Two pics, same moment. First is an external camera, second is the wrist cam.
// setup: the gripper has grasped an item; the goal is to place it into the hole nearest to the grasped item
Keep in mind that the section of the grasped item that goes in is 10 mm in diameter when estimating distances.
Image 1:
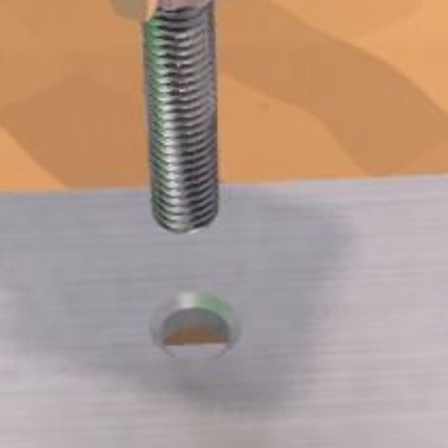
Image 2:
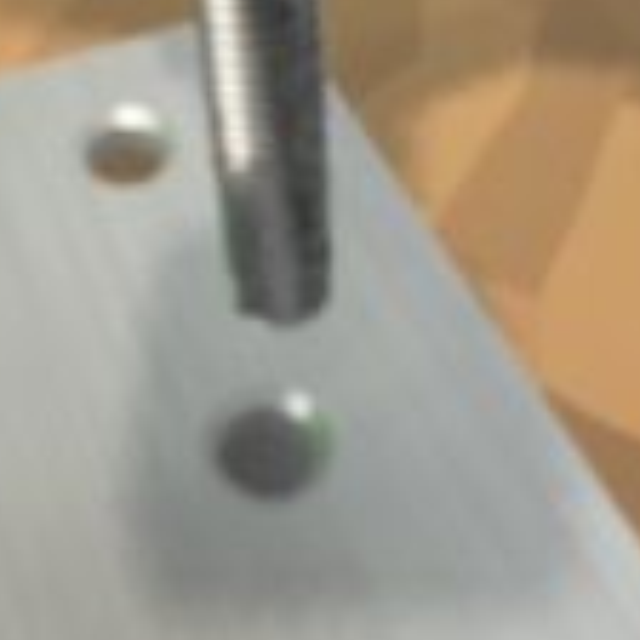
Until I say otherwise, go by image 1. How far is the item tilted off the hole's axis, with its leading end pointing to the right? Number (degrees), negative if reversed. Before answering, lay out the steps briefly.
Leading end at [185, 210]
30 mm back along its center line: [179, 67]
If it were straight, that would be at [190, 53]
The difference has a component of 9.8 px to the left
At about 7.4 px/mm, that's 9.8 / 7.4 = 1.3 mm
Its top leans asin(1.3 / 30) = 2° that way, so its leading end points to the right
Answer: 2
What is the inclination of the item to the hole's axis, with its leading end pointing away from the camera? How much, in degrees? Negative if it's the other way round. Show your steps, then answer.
If it were straight, the item would be seen about 45° from end-on
It's seen about 40° from end-on
Its top leans 45 - 40 = 5° nearer to the camera, so its leading end points further from the camera
Answer: 5
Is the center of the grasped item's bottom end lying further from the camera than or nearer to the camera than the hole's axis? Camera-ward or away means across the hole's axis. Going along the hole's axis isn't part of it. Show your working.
Image 1: leading end at [185, 210], hole at [195, 326]
Image 2: leading end at [280, 290], hole at [267, 442]
Let g be the gap along the axis, d the offset away from image 1's camera, and s the offset to the right in image 1
s ≈ -2.0 mm
In image 1 it looks 16.5 mm out along the axis: 0.68 g + 0.74 d = 16.5
In image 2 it looks 0.0 mm across the axis (right is positive): 0.92 d + 0.39 s = 0.0
Solving: g = 23.3 mm, d = 0.8 mm
Answer: Further
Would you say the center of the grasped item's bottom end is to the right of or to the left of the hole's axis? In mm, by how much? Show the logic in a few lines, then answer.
Leading end at [185, 210], hole at [195, 326]
Gap along the axis ≈ 23.5 mm
Pushed straight in, it lands at [182, 322]
Its miss has a component of 13.1 px to the left
Scale that way ≈ 6.73 px/mm
Offset = 13.1 / 6.73 = 1.9 mm
Answer: 1.9 mm left
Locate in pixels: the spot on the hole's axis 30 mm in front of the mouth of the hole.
[200, 182]
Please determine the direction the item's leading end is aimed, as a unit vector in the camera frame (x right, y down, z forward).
[-0.03, 0.69, 0.72]
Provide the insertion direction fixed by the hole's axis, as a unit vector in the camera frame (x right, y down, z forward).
[-0.07, 0.75, 0.66]
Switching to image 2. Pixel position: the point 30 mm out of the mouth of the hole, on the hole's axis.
[283, 265]
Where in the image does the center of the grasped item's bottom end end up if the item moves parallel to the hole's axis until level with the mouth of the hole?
[268, 425]
